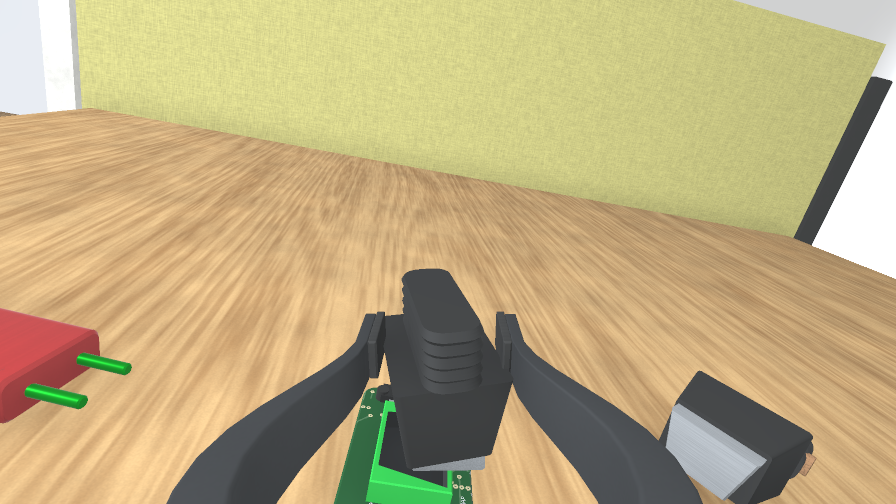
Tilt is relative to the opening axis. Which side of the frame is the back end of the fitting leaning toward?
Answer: Left

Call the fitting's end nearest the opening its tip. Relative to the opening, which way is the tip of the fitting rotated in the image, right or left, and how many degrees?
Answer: Right, 11 degrees

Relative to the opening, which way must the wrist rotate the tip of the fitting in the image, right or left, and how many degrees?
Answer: Left, 11 degrees

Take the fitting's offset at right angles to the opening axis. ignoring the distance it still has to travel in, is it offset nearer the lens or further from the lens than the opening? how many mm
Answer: nearer the lens, 1 mm

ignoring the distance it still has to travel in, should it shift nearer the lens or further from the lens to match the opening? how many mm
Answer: further from the lens, 1 mm

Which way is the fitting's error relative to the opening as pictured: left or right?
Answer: Right

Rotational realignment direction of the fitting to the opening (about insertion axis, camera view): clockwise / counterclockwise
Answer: clockwise
